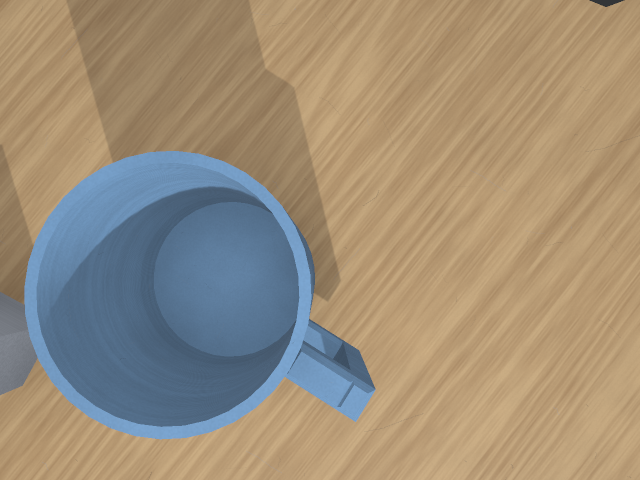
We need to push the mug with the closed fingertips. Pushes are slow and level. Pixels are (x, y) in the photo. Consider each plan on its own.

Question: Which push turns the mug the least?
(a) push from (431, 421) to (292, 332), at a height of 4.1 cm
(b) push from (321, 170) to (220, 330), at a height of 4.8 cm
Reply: (a)
